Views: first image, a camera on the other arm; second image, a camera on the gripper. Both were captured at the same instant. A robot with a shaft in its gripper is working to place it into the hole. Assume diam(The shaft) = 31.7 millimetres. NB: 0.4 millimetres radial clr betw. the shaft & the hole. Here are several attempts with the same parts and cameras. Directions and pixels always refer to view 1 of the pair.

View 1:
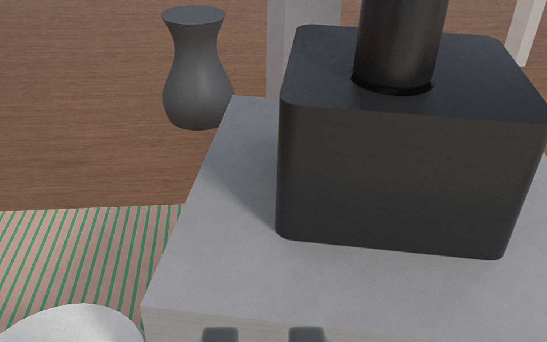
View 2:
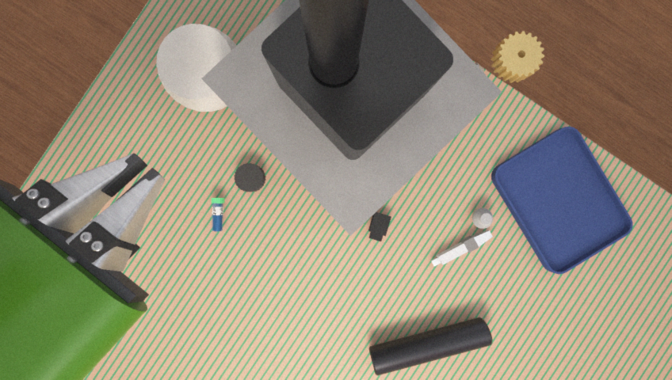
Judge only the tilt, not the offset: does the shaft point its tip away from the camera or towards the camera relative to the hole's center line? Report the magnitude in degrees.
0.0°

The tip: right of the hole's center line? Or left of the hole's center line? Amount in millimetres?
0.0 mm

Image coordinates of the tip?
(391, 74)

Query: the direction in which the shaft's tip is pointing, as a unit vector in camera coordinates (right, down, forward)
[-0.03, 0.83, 0.56]

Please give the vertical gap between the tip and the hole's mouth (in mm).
1.3 mm

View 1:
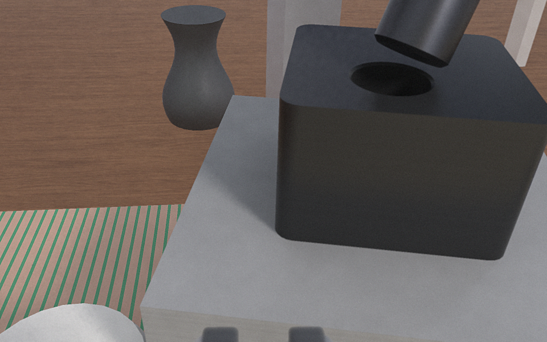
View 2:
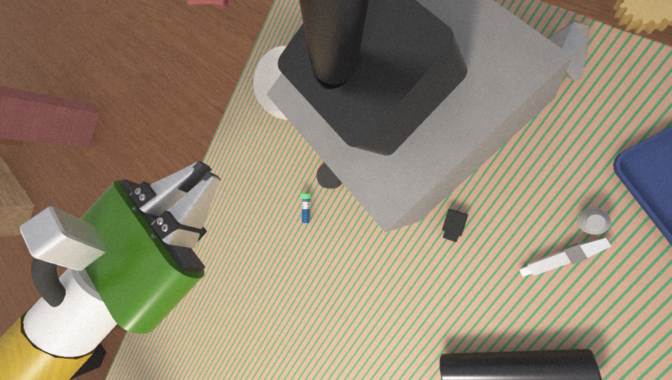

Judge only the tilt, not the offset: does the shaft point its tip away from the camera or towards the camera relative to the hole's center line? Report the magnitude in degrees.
Towards, 24.5°

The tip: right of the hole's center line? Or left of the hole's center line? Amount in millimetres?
Right, 5.2 mm

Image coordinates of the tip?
(408, 54)

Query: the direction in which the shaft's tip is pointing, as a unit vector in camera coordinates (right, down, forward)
[-0.38, 0.90, 0.22]

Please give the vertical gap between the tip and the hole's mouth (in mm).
9.5 mm

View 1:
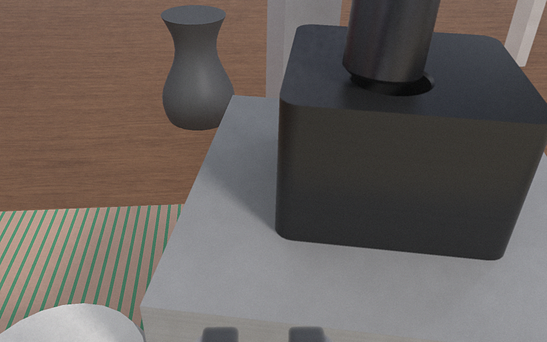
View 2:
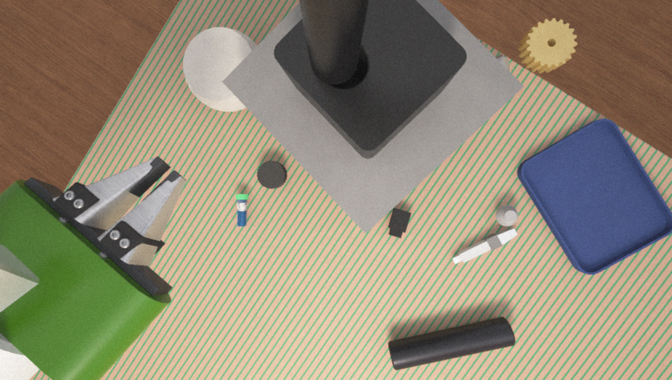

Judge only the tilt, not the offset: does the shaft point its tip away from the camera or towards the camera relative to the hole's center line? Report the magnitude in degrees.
Towards, 5.2°

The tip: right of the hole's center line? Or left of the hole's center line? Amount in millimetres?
Left, 4.2 mm

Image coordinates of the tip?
(381, 72)

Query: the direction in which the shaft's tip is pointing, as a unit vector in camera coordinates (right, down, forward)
[-0.08, 0.87, 0.49]

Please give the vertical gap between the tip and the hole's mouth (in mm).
3.9 mm

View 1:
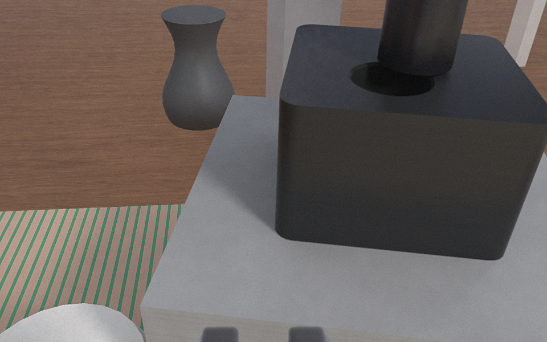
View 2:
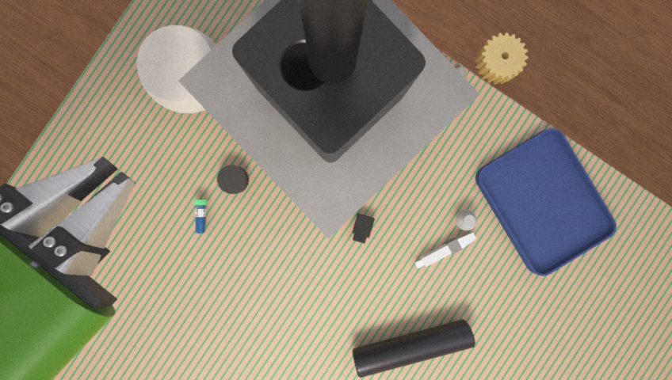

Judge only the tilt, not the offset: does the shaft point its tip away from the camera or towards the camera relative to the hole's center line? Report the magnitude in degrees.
Towards, 0.1°

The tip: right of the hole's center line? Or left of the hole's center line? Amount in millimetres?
Right, 8.0 mm

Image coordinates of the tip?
(413, 64)

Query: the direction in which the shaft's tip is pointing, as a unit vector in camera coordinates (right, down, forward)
[-0.03, 0.83, 0.56]

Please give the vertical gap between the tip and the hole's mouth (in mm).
0.2 mm
